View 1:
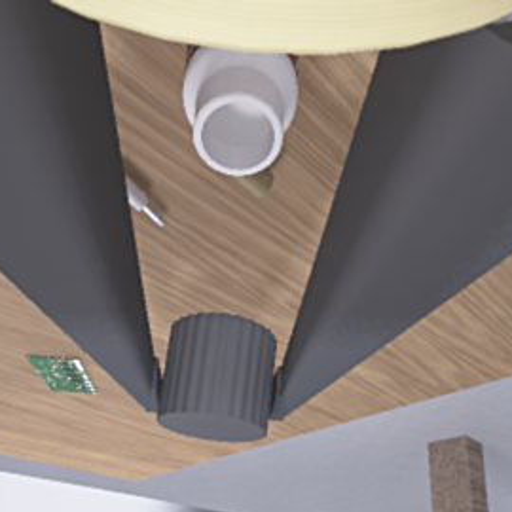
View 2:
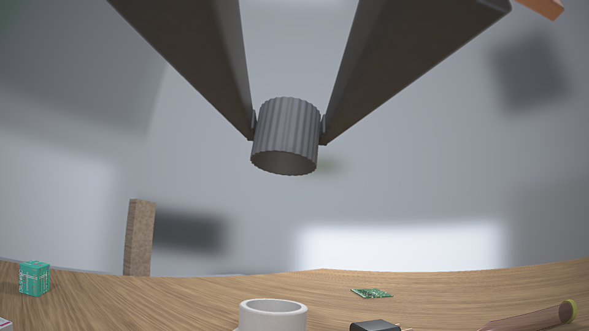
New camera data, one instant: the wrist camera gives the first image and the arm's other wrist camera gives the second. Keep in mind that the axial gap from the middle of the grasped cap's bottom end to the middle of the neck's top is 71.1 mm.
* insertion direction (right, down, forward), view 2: [-0.05, 0.96, -0.27]
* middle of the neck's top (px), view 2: [273, 305]
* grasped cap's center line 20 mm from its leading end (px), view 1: [216, 395]
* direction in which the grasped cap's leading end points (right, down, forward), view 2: [-0.11, 0.93, -0.36]
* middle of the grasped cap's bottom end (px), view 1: [223, 338]
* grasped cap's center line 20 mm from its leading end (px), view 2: [287, 131]

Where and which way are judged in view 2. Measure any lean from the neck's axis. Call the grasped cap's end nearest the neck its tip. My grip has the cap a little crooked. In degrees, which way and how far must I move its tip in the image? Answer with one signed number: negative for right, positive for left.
-4.0°

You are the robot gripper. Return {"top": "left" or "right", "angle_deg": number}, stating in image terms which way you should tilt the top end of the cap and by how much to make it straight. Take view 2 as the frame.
{"top": "left", "angle_deg": 4.0}

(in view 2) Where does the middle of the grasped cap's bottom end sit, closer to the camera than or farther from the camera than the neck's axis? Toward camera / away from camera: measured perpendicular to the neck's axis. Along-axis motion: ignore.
farther

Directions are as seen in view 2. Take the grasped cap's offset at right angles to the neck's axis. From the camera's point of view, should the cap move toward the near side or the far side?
Toward the near side.
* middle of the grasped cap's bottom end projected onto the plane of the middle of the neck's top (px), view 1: [233, 168]
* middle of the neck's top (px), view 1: [237, 138]

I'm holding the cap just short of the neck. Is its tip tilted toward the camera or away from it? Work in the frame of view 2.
Toward the camera.

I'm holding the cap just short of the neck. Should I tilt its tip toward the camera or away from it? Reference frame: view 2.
Away from the camera.
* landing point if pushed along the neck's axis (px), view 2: [275, 300]
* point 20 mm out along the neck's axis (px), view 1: [235, 184]
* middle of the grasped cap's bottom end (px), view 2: [283, 164]

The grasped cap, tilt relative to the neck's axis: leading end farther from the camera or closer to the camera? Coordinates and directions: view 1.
closer

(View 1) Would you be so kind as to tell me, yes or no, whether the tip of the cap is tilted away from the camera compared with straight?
No
